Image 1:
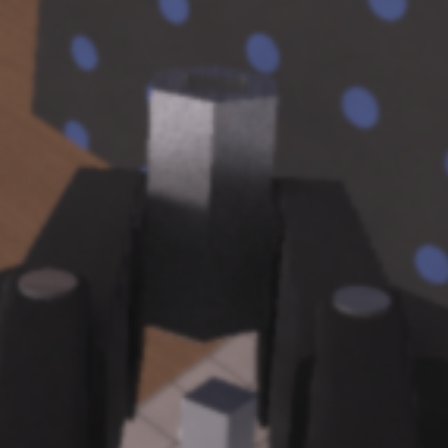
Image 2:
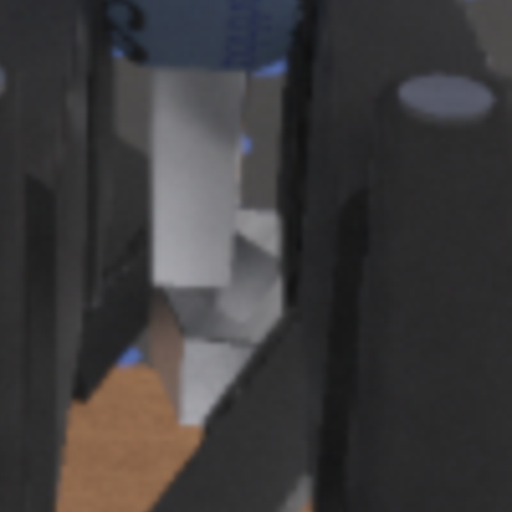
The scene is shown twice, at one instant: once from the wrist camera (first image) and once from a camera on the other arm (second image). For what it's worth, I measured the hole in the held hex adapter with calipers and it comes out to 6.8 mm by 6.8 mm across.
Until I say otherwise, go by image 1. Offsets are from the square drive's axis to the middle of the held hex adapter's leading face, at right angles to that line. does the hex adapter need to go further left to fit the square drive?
no
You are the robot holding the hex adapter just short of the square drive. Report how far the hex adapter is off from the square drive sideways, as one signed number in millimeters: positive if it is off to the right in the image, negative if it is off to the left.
-2.5 mm
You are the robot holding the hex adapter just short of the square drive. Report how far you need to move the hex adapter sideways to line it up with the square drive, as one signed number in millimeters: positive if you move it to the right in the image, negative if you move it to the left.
+2.5 mm
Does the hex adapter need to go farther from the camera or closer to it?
Closer to the camera, by 3.0 mm.
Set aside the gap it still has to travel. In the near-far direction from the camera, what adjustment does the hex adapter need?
Move it nearer the camera.
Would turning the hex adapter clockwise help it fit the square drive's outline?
Yes.
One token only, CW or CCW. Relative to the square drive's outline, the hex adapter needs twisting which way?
CW
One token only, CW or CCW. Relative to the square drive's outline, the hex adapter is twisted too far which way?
CCW
